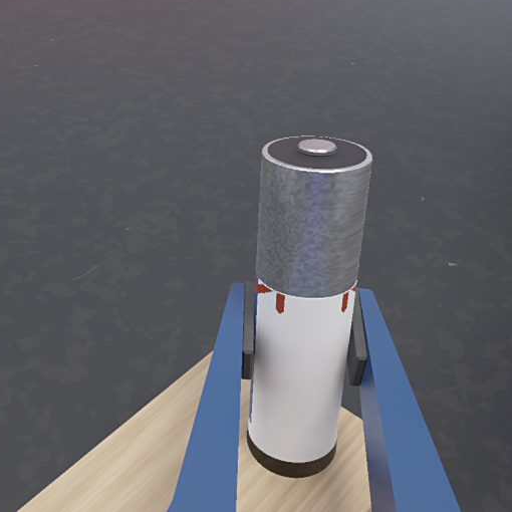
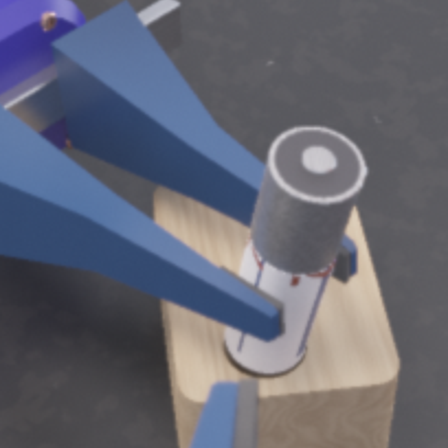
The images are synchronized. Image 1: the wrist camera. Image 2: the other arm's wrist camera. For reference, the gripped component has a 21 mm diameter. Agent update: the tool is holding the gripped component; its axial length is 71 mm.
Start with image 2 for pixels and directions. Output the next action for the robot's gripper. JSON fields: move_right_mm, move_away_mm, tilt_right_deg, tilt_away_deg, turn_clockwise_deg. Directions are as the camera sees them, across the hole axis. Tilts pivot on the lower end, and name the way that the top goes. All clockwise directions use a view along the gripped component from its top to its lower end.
{"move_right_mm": 0.0, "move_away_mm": -0.1, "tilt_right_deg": -8, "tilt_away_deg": 7, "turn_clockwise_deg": 0}
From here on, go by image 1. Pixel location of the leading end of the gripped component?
[292, 430]
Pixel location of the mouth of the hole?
[291, 438]
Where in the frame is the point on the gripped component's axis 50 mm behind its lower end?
[308, 244]
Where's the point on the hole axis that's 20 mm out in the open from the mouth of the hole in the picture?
[298, 383]
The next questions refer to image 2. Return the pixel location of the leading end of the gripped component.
[265, 338]
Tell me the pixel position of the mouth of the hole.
[265, 346]
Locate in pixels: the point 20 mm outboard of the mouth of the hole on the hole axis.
[266, 294]
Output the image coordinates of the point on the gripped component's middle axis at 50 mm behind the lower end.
[300, 220]
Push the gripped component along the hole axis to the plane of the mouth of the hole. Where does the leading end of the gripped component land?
[265, 345]
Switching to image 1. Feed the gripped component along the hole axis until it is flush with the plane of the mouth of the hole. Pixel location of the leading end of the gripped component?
[291, 438]
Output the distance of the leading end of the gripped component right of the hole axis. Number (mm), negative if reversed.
-0.1
